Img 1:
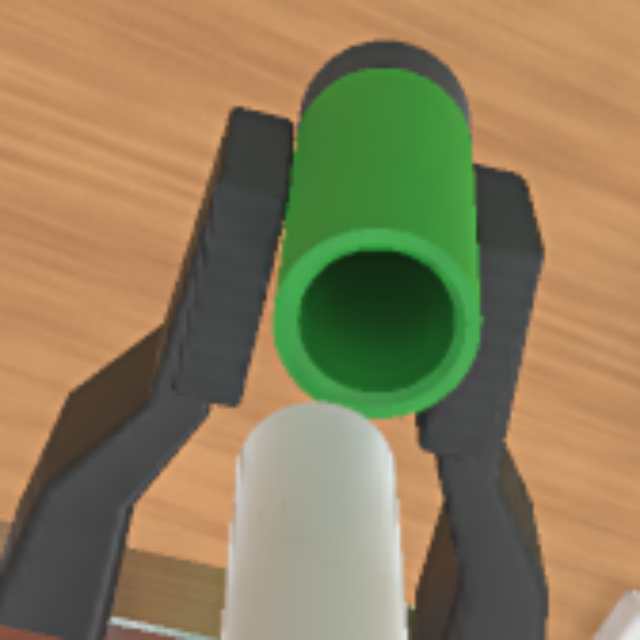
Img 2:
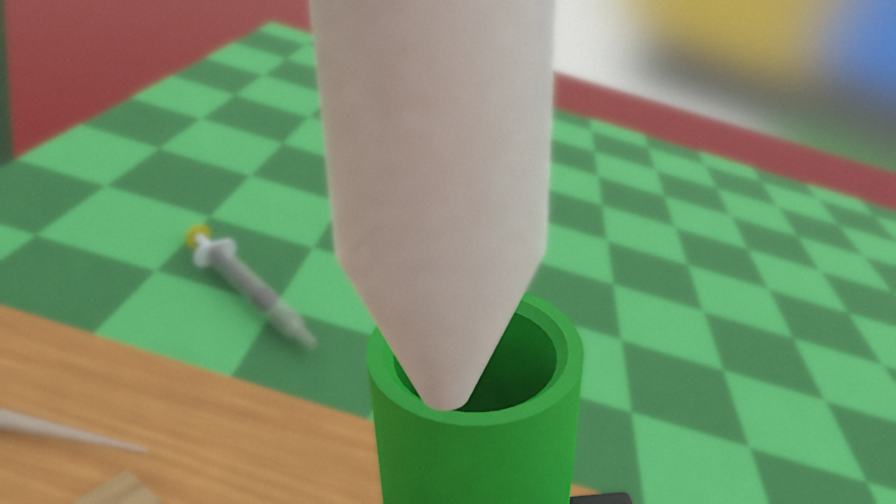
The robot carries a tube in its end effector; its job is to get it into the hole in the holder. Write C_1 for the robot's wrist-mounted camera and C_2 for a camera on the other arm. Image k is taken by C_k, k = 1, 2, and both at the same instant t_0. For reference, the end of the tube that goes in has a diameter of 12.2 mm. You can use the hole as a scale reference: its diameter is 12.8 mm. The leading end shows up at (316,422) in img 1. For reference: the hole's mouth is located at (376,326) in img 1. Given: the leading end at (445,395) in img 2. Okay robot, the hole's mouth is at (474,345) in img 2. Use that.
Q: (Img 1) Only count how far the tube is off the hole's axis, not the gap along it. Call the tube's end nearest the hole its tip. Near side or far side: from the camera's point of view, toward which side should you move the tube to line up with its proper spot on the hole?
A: Near side
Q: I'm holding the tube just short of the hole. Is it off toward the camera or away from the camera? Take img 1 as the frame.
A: It's off away from the camera.
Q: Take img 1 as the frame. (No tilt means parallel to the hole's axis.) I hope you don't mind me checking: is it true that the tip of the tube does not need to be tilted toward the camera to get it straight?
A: No
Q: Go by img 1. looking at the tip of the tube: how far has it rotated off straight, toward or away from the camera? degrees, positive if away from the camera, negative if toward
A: +6°
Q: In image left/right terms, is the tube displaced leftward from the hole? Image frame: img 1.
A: Yes
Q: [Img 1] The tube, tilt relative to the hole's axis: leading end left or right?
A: Left
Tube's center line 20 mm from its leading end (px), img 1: (315,525)
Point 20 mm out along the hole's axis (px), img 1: (371,445)
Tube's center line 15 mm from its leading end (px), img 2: (438,177)
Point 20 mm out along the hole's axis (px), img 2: (473,96)
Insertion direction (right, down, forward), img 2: [0.02, 0.85, 0.53]
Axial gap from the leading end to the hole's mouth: 3 mm
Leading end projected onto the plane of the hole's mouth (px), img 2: (446,426)
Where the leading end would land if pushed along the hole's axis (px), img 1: (317,406)
